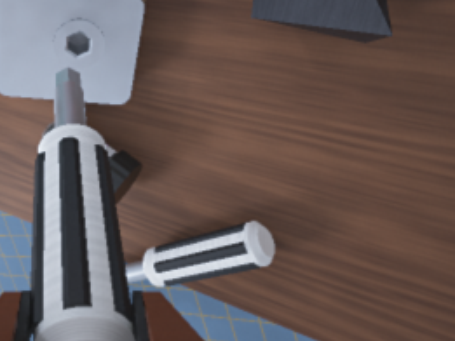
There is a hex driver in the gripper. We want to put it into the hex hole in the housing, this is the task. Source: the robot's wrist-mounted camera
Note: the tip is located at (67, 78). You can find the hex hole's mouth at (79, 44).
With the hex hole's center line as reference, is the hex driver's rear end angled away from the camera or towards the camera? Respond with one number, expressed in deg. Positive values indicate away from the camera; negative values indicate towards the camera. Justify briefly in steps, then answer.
If it were straight, the hex driver would be seen about 23° from end-on
It's seen about 30° from end-on
Its rear end leans 30 - 23 = 7° away from the camera, so its tip points towards the camera
Answer: 7
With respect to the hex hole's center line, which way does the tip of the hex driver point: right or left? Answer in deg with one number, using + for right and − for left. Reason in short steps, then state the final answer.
Tip at (67, 78)
50 mm back along its center line: (73, 170)
If it were straight, that would be at (68, 152)
The difference has a component of 4.7 px right
At about 3.7 px/mm, that's 4.7 / 3.7 = 1.3 mm
Its rear end leans asin(1.3 / 50) = 1° that way, so its tip points left
Answer: -1
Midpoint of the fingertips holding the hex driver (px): (81, 304)
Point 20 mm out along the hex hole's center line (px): (80, 62)
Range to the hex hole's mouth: 21.6 cm
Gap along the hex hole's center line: 38.4 mm
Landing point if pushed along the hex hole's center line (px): (67, 42)
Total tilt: 7°
